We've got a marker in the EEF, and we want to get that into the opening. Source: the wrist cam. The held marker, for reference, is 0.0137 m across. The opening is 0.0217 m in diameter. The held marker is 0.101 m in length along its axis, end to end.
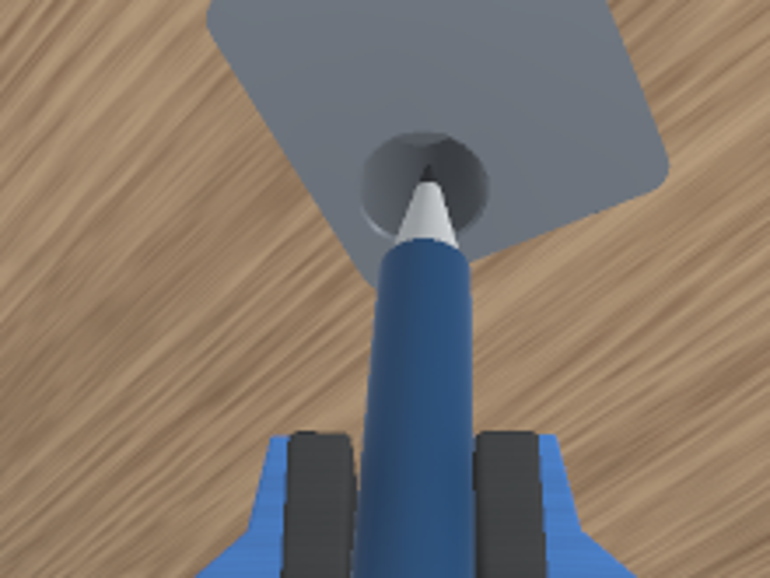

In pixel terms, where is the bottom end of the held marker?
(429, 168)
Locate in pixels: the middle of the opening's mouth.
(422, 191)
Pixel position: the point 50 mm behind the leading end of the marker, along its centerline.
(420, 378)
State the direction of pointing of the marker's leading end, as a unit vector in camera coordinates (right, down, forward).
[0.02, -0.66, 0.75]
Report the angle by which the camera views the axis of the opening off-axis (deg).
31°
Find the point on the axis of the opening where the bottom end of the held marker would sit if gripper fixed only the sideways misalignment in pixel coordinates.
(422, 191)
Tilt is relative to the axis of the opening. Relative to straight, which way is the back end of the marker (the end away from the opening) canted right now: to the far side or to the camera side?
Far side
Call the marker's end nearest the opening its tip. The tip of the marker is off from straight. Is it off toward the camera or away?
toward
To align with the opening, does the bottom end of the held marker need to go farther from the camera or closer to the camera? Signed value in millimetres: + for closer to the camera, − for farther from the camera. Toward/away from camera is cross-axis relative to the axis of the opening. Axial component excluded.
-5
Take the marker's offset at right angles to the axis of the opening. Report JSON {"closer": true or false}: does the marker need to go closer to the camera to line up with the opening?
{"closer": false}
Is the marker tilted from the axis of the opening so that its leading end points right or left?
right
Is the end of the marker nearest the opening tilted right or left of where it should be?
right
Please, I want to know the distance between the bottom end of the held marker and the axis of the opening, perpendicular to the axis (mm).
5 mm
